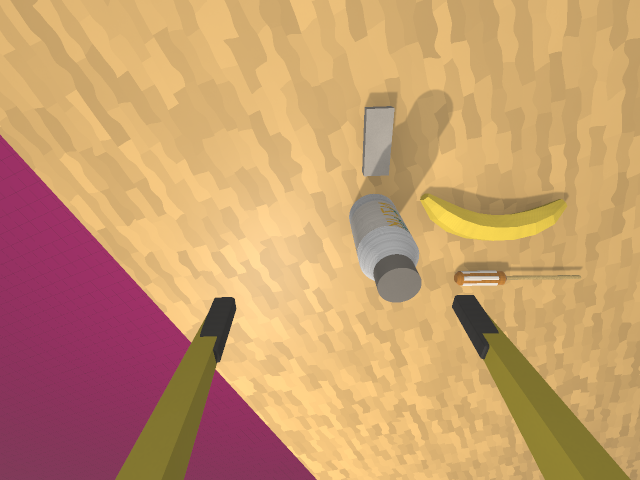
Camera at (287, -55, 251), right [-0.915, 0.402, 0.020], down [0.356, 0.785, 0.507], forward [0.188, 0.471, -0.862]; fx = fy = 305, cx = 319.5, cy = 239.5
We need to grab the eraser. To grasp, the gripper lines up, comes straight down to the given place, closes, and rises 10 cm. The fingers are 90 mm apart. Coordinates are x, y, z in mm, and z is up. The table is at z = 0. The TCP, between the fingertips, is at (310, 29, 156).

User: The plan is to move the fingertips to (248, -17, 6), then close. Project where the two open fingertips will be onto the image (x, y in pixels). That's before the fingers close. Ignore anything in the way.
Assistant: (321, 90) and (444, 91)

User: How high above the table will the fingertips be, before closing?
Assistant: 6 mm

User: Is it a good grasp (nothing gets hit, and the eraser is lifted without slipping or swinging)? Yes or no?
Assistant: No

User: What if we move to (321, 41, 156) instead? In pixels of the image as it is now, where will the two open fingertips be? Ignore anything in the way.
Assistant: (229, 329) and (434, 327)

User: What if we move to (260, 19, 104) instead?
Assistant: (331, 188) and (505, 187)

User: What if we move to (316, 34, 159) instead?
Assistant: (227, 321) and (443, 318)

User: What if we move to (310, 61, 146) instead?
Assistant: (274, 335) and (458, 333)

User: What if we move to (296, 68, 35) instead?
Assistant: (309, 228) and (420, 227)

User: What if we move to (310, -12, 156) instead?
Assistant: (172, 221) and (429, 220)

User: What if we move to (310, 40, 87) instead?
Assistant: (269, 239) and (412, 238)

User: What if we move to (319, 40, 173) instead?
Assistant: (221, 360) and (453, 357)
